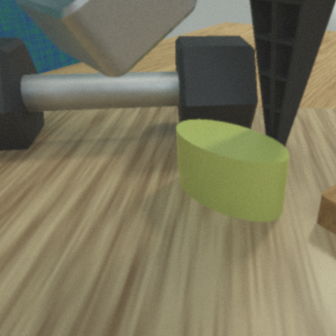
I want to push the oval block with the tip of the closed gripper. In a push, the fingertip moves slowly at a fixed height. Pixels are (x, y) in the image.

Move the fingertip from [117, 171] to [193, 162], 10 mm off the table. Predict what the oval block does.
It slides, and turns clockwise by about 15° (seen from above).
